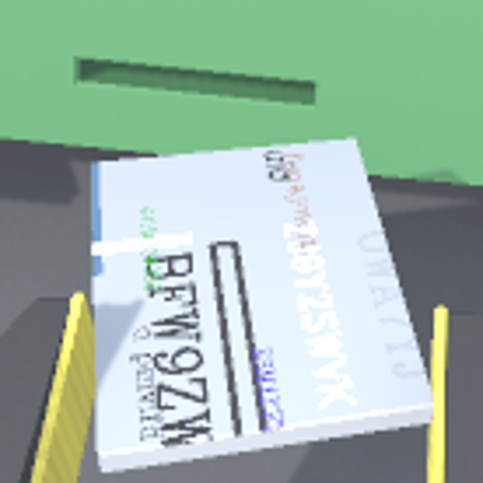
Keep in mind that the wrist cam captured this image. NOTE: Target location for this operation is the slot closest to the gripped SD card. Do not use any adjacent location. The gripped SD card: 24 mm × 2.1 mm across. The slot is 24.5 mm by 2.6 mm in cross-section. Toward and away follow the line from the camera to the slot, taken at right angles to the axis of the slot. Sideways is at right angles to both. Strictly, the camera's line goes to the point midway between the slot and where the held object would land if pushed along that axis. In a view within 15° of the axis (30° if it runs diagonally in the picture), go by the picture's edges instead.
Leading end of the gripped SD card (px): x=226, y=157
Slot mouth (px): x=196, y=84
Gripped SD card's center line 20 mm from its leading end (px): x=251, y=316
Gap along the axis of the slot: 16.0 mm
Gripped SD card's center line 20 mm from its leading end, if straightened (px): x=188, y=283
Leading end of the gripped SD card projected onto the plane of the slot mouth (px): x=248, y=82
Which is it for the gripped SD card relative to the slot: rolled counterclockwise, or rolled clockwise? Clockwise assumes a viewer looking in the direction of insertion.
Counterclockwise
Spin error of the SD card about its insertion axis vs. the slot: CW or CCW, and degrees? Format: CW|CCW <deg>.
CCW 4
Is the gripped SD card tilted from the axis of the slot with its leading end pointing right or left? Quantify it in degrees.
16° left
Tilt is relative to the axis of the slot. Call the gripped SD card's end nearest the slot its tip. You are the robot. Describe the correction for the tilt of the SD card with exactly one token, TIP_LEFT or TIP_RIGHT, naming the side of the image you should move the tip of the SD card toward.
TIP_RIGHT
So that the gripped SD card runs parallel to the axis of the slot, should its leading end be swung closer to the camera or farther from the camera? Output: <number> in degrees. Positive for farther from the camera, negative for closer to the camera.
+6
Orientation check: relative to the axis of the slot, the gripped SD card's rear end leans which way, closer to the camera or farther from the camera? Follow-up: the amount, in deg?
6° farther
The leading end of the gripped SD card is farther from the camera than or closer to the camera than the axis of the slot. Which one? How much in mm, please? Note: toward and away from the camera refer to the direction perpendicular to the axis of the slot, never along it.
2.0 mm closer
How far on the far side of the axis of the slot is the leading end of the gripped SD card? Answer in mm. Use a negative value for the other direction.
-2.0
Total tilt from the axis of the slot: 17°
